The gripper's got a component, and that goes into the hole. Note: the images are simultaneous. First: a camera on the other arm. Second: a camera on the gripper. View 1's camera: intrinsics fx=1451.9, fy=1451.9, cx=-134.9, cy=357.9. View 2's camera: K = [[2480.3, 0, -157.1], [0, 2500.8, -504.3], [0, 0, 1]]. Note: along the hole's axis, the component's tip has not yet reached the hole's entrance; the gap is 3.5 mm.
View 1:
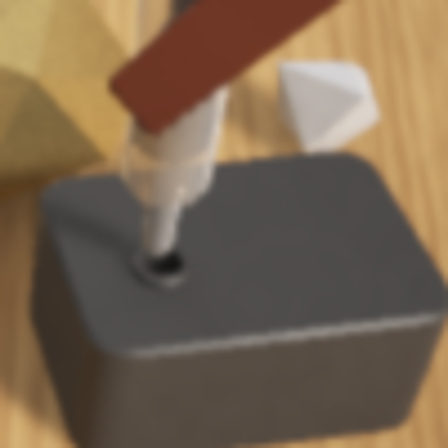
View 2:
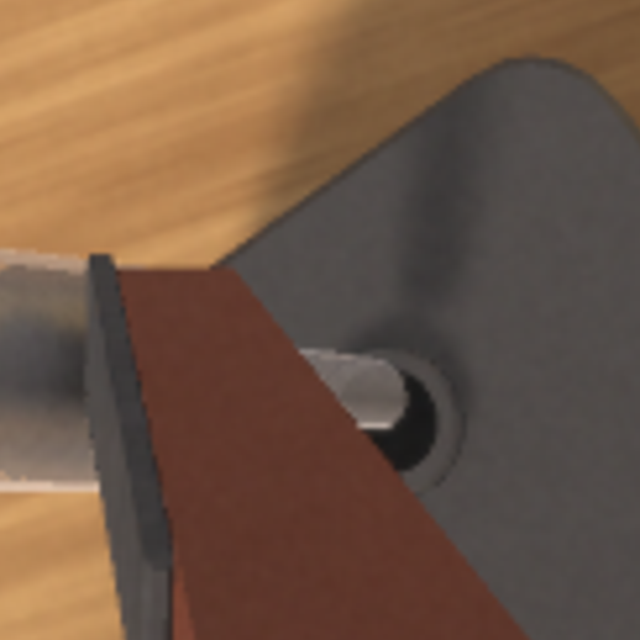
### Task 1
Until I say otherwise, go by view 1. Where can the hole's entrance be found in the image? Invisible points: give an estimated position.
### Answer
x=162, y=261

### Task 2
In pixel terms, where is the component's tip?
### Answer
x=156, y=243

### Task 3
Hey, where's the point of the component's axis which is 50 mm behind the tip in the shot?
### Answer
x=183, y=50

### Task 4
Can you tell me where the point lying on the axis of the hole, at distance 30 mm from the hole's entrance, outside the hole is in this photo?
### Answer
x=191, y=104

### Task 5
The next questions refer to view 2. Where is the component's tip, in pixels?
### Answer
x=376, y=393

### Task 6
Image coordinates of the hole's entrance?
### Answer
x=387, y=419

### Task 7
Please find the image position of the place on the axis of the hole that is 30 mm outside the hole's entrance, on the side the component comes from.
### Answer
x=304, y=379

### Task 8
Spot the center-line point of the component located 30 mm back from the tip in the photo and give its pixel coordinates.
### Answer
x=112, y=376

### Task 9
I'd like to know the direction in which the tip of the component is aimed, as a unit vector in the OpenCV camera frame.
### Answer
[0.65, 0.29, 0.71]

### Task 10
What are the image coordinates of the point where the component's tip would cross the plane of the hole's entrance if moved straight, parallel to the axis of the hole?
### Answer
x=384, y=398

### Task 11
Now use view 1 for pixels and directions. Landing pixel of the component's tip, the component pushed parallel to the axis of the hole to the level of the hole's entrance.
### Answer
x=153, y=259

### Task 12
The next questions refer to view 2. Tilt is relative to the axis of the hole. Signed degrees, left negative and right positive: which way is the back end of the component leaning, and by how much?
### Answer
-20°

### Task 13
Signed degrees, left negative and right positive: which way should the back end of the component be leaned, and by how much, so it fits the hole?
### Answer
+20°

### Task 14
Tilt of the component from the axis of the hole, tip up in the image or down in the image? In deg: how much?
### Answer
Up, 2 degrees

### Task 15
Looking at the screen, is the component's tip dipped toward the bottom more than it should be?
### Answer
No

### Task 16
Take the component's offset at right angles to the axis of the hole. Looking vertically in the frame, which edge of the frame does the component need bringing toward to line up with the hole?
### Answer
The bottom edge
